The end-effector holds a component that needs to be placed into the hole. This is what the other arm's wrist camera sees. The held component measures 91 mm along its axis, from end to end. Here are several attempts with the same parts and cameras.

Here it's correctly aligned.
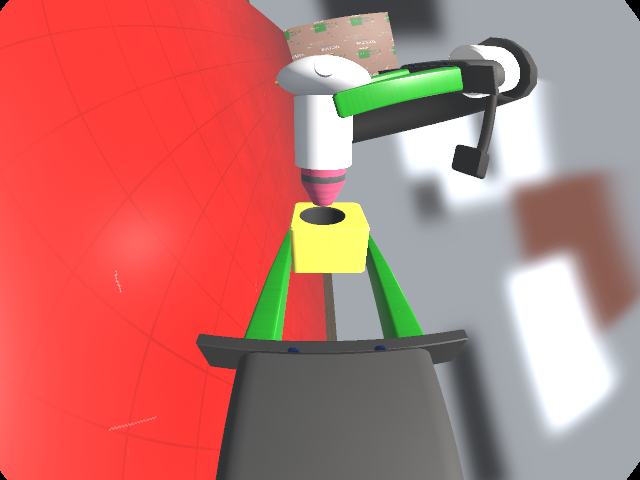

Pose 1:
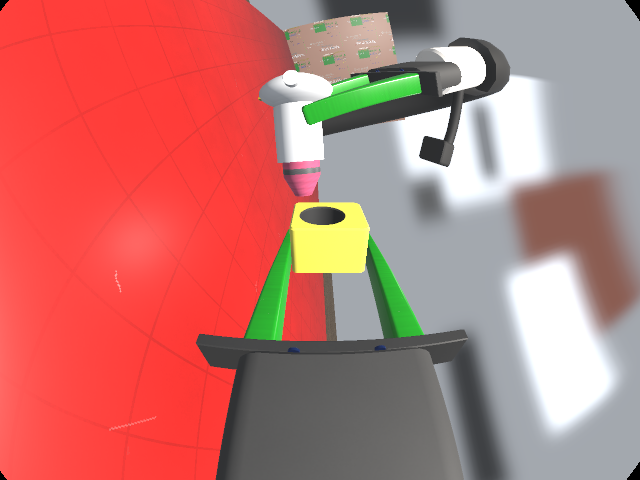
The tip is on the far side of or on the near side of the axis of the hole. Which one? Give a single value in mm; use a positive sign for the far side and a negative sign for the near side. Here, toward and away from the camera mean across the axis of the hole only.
26.9
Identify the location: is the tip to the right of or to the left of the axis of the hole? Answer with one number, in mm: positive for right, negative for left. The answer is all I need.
-13.5
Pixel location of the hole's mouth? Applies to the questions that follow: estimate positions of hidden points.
[322, 214]
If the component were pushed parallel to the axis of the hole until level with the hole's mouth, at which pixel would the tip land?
[303, 201]
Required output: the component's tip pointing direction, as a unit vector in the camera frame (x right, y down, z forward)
[0.07, 0.93, 0.36]
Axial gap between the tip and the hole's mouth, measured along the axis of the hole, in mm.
5.3 mm

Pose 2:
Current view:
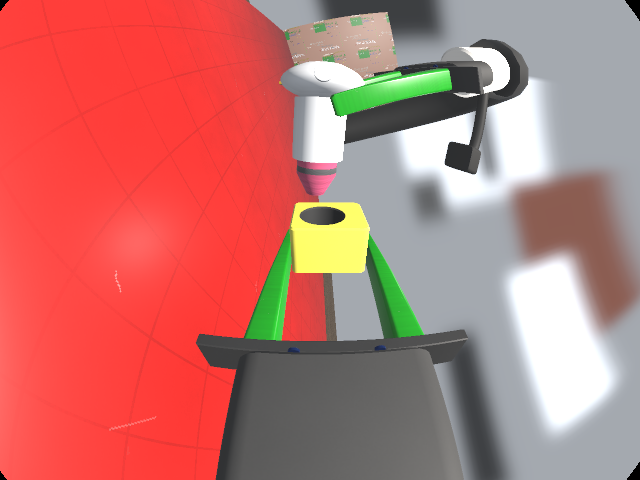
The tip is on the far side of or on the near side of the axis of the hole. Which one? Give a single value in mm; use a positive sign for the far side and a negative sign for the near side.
19.3
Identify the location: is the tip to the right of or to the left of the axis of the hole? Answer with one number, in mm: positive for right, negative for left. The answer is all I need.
-5.3
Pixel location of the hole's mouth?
[322, 214]
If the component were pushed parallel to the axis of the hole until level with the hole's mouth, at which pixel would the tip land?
[315, 204]
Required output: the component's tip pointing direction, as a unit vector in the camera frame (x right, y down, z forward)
[-0.06, 0.85, 0.52]
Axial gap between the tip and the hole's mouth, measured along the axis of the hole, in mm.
9.5 mm

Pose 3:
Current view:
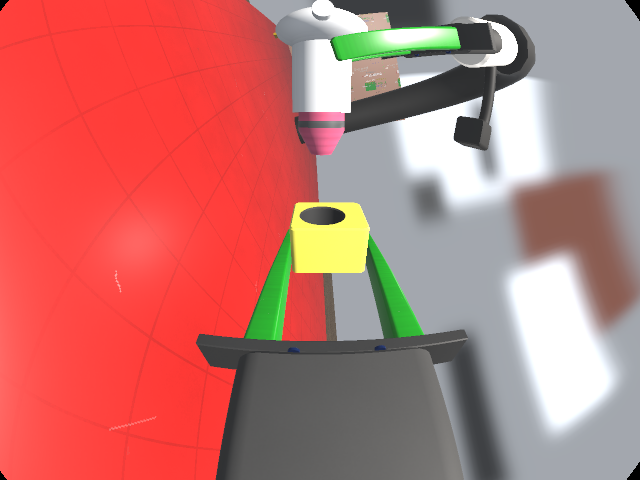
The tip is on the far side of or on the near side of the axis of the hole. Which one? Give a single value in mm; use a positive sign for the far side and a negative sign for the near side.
2.6
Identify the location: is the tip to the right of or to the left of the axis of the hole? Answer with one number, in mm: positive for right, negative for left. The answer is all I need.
-1.2
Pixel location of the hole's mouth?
[322, 214]
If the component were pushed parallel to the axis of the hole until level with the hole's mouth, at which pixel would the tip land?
[320, 213]
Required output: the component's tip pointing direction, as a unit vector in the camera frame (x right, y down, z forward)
[0.00, 0.87, 0.50]
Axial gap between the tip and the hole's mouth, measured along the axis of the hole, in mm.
41.2 mm
